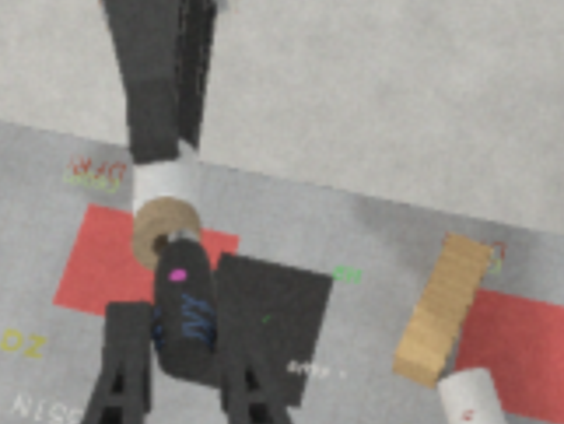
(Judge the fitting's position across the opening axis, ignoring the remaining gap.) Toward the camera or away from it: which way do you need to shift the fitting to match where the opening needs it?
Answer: Away

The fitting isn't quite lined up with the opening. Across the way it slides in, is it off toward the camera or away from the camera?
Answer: toward

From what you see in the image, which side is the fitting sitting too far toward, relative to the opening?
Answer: The right

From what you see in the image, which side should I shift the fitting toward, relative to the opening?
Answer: The left
